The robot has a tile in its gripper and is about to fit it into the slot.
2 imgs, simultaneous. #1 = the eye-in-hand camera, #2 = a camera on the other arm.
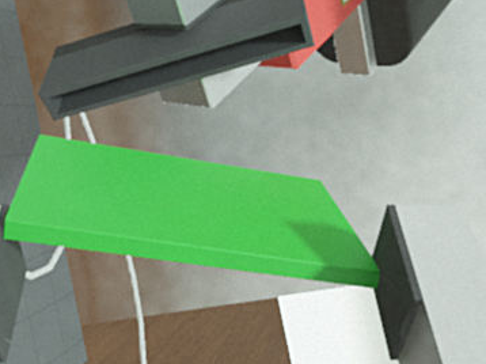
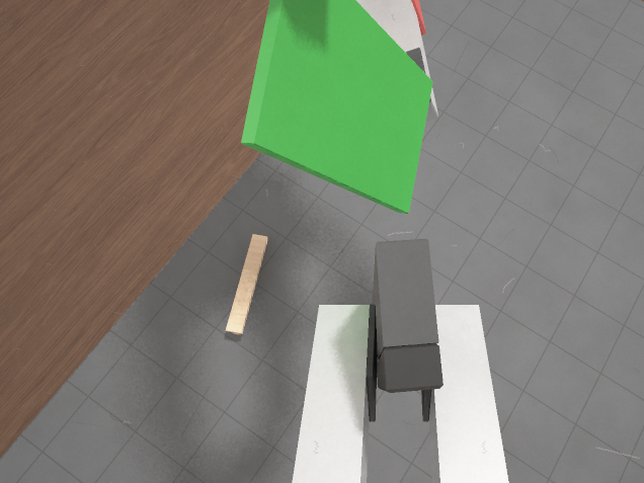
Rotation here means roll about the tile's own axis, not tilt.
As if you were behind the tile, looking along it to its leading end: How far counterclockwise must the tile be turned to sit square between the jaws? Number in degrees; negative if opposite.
+12
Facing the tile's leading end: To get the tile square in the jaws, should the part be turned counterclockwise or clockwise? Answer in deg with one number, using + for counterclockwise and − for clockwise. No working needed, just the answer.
-12
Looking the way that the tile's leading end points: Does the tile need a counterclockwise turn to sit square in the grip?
yes
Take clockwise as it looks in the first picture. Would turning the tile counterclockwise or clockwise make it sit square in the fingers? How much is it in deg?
counterclockwise, 12 degrees
